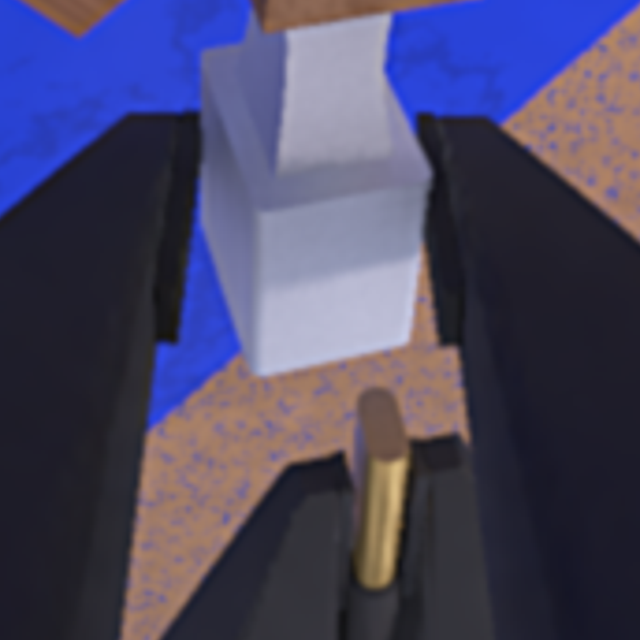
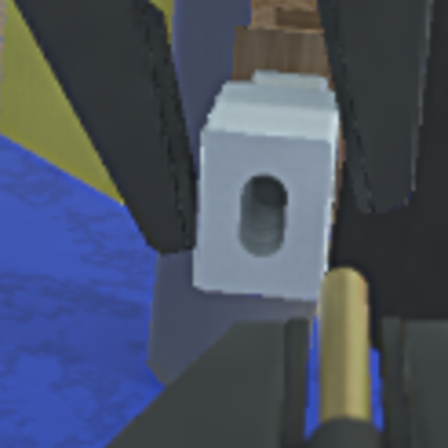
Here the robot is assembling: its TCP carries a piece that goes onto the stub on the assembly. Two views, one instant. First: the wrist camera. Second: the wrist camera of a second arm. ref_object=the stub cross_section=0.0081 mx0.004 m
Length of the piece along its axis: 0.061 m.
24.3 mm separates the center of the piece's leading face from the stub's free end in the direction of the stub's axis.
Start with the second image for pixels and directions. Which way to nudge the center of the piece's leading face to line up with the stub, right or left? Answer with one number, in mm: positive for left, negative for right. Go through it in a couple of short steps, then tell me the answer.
Leading end at (262, 216), stub at (342, 311)
Gap along the axis ≈ 24.3 mm
Pushed straight on, it lands at (252, 323)
Its miss has a component of 89.9 px left
Scale that way ≈ 11.54 px/mm
Offset = 89.9 / 11.54 = 7.8 mm
Answer: -7.8
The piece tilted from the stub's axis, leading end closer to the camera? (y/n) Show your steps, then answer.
Leading end at (262, 216)
50 mm back along its center line: (293, 97)
If it were straight, that would be at (277, 69)
The difference has a component of 26.8 px farther from the camera
At about 7.42 px/mm, that's 26.8 / 7.42 = 3.6 mm
Its tail end leans asin(3.6 / 50) = 4° that way, so its leading end points closer to the camera
Answer: yes
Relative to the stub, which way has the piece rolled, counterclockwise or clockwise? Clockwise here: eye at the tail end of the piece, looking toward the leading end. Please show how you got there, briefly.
Across its leading end, its midline runs from (197, 210) to (328, 222)
Matched to the stub, that would run from (197, 215) to (328, 217)
So it's rolled about 5° counterclockwise
Answer: counterclockwise
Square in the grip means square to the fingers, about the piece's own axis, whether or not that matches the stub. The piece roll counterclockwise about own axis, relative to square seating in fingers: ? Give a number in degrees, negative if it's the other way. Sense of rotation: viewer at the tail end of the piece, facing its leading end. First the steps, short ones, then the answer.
Across its leading end, its midline runs from (197, 210) to (328, 222)
Square in the fingers, that would run from (199, 228) to (327, 203)
So it's rolled about 17° counterclockwise
Answer: 17
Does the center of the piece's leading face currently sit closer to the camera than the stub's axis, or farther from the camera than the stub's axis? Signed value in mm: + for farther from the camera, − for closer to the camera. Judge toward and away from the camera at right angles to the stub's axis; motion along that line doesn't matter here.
1.5
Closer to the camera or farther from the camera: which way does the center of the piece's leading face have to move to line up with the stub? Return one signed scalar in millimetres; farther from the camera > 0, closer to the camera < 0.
-1.5
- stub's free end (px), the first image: (382, 424)
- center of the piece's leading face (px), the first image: (301, 279)
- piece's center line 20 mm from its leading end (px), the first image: (312, 106)
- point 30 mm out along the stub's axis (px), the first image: (401, 234)
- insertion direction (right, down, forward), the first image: [-0.02, 0.69, 0.72]
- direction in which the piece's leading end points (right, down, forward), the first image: [-0.04, 0.75, 0.66]
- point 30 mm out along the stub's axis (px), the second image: (340, 185)
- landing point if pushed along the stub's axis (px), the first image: (298, 428)
